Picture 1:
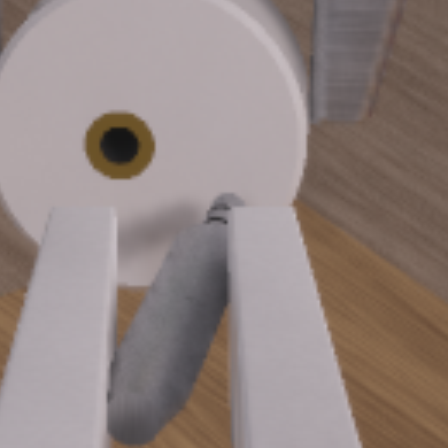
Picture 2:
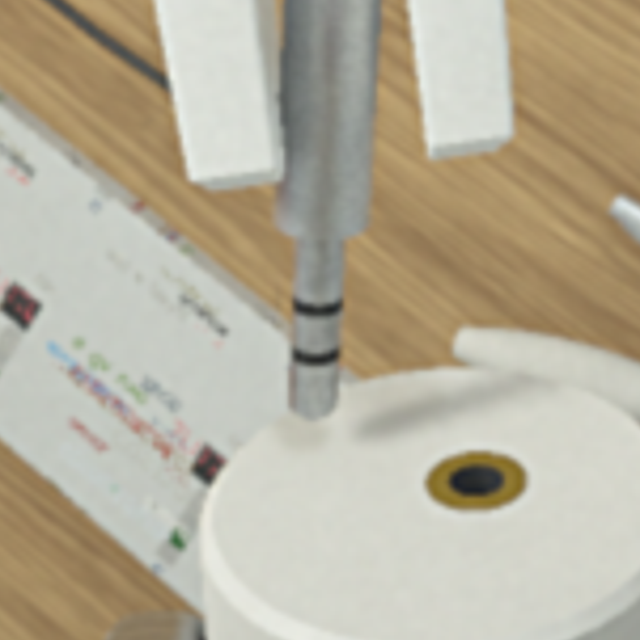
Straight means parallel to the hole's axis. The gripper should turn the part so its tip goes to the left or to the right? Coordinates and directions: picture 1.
So the tip goes to the left.
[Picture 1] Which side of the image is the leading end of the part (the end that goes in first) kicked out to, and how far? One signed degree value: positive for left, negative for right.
-5°
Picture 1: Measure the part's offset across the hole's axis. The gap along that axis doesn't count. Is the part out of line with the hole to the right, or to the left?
right
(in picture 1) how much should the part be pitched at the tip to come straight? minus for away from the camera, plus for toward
-3°
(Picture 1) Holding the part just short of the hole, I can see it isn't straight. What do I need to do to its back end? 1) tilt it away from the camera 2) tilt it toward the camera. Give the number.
2
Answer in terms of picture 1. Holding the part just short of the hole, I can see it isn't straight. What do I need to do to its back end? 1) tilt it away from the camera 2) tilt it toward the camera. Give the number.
2
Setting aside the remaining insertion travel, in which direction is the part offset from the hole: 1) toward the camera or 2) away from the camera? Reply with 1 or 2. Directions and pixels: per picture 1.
2
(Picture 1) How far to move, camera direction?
2.2 mm toward the camera.
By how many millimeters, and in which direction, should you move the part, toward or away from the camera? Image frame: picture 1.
2.2 mm toward the camera
